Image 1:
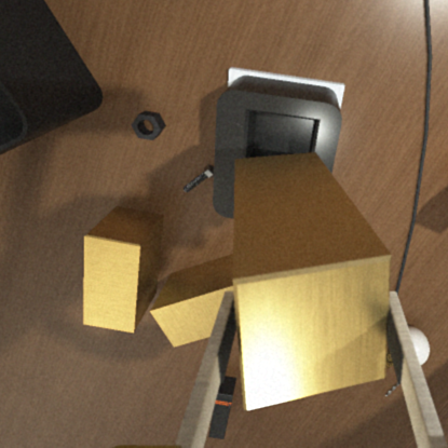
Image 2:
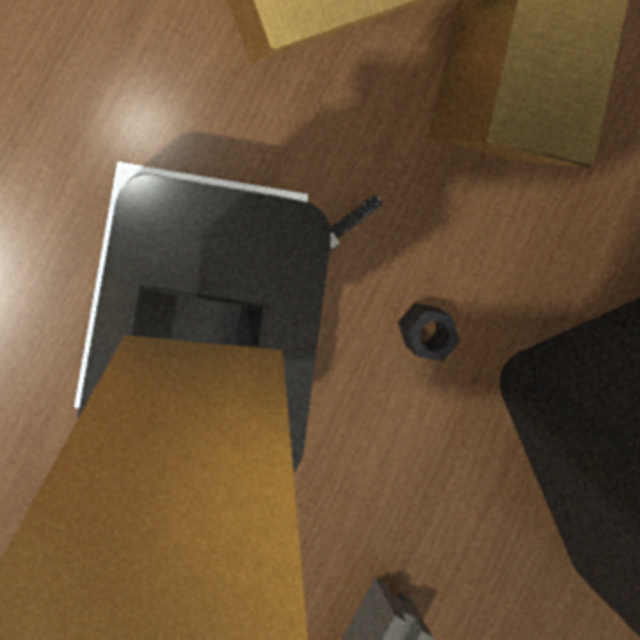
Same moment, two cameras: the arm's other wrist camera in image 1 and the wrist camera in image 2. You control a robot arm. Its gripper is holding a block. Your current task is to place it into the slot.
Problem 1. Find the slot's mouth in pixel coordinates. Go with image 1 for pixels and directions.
[279, 147]

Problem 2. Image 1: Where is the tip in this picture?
[277, 192]

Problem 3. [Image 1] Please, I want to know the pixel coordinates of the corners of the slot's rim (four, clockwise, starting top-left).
[248, 112], [316, 121], [307, 180], [244, 171]

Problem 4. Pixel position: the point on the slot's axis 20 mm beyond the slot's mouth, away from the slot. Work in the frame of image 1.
[275, 162]

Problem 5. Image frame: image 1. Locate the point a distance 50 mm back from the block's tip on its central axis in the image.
[293, 249]

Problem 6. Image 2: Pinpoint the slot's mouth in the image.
[195, 363]

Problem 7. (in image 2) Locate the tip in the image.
[200, 418]

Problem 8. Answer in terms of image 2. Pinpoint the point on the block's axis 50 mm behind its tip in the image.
[168, 597]

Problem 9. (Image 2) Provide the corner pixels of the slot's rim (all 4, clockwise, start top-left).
[144, 290], [264, 310], [246, 438], [123, 419]

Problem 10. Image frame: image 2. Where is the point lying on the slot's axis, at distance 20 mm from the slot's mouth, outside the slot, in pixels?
[202, 387]

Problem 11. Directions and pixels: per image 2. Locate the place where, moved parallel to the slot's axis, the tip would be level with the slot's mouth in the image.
[184, 354]

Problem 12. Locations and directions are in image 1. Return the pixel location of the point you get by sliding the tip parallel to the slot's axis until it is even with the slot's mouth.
[285, 151]

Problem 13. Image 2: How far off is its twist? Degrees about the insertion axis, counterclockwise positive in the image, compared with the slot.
+8.5

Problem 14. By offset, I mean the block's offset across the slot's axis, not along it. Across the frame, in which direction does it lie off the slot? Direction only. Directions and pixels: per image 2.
left

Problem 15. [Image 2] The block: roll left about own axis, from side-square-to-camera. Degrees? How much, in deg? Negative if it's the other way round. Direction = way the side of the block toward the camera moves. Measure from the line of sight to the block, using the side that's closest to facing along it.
9.2

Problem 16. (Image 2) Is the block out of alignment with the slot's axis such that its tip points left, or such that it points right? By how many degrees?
Right, 15.0°

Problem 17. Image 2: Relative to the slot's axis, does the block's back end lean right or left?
Left

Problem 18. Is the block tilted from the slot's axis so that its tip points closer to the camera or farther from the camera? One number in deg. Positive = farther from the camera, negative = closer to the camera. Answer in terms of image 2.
-3.8

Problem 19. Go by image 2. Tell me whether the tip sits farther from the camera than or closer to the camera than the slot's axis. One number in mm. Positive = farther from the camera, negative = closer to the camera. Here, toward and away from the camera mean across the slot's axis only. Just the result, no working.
-4.0
